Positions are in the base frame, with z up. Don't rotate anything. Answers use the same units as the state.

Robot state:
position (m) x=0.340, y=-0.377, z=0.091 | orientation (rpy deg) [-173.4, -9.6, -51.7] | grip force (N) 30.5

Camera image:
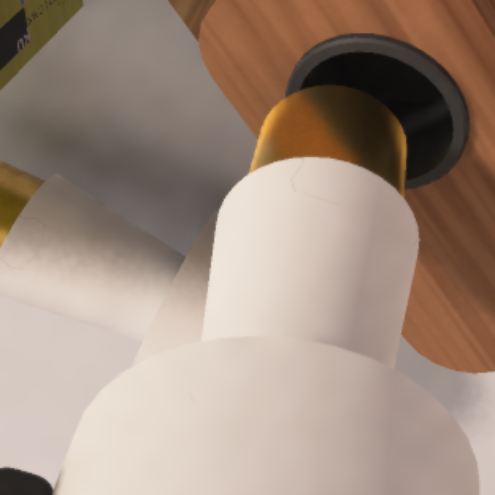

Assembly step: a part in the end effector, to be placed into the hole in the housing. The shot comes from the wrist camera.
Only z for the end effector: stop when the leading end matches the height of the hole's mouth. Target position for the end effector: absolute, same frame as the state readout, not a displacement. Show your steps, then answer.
Now at x=0.340, y=-0.377, z=0.091
Move by x=0.000, y=0.000, z=-0.002
x: 0.340 + 0.000 = 0.340
y: -0.377 + 0.000 = -0.377
z: 0.091 - 0.002 = 0.089
=> x=0.340, y=-0.377, z=0.089
